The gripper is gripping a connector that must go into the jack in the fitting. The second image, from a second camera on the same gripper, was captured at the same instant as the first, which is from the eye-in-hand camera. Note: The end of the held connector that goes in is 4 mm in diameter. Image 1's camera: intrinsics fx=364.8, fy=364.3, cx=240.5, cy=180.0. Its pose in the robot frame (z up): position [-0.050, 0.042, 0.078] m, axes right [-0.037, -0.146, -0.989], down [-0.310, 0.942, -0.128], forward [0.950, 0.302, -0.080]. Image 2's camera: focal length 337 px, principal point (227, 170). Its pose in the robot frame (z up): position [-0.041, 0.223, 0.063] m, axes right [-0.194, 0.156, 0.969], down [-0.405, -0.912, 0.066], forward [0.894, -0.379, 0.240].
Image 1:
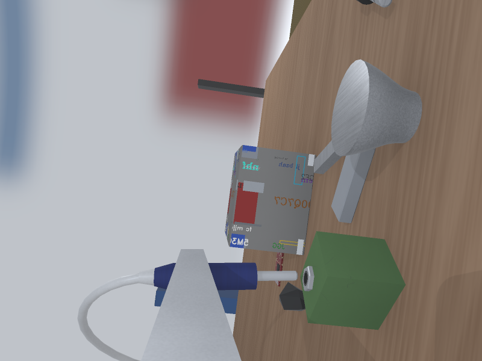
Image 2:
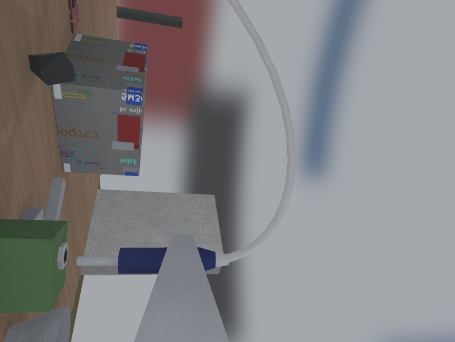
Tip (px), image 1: (296, 275)
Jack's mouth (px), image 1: (305, 278)
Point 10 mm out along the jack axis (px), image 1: (282, 275)
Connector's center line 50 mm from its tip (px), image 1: (177, 276)
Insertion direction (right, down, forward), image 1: [0.99, 0.13, 0.08]
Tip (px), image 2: (76, 261)
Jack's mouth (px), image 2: (65, 255)
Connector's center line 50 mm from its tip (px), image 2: (194, 260)
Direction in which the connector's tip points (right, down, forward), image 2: [-0.99, -0.03, -0.13]
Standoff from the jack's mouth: 4.5 mm
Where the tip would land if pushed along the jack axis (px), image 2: (64, 261)
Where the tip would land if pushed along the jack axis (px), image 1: (307, 276)

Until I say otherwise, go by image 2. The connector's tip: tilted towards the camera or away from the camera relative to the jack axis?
Away

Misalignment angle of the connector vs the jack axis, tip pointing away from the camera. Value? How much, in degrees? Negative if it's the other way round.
6.6

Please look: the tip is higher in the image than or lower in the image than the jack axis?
Lower

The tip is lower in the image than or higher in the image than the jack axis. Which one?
Lower

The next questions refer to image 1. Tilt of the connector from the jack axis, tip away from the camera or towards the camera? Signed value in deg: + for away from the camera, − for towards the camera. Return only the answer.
1.6
